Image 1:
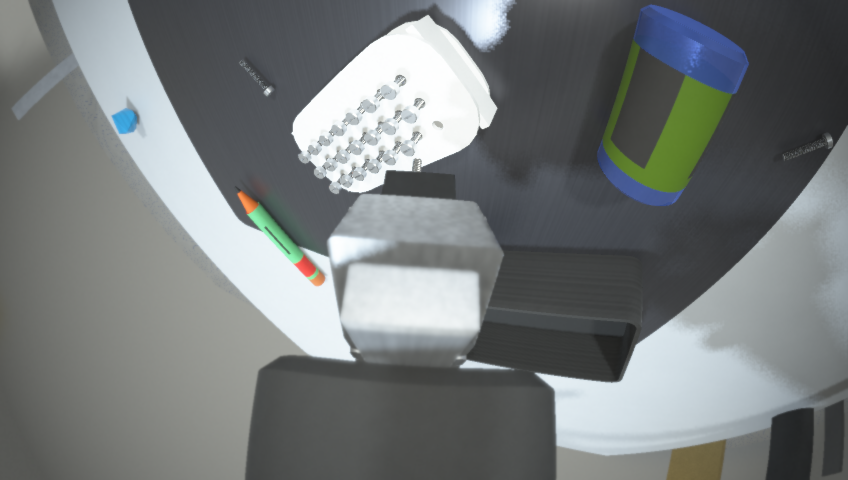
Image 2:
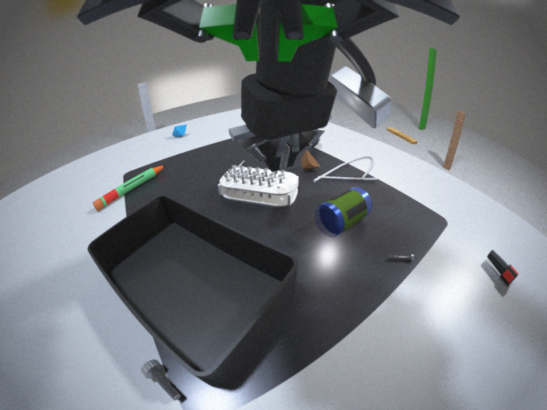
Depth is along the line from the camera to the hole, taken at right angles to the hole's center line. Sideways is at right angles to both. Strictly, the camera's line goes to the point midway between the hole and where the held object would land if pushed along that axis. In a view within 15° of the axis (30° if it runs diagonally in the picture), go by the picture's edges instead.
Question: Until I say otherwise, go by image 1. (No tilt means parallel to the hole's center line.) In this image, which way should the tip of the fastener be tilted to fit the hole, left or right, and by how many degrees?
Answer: Right, 19 degrees

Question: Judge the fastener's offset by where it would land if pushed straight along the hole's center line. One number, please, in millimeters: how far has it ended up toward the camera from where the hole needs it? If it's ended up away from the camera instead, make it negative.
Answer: -2 mm

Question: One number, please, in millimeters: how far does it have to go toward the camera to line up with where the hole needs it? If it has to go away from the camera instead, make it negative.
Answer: +2 mm

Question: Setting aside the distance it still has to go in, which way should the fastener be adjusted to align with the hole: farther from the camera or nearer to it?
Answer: Nearer
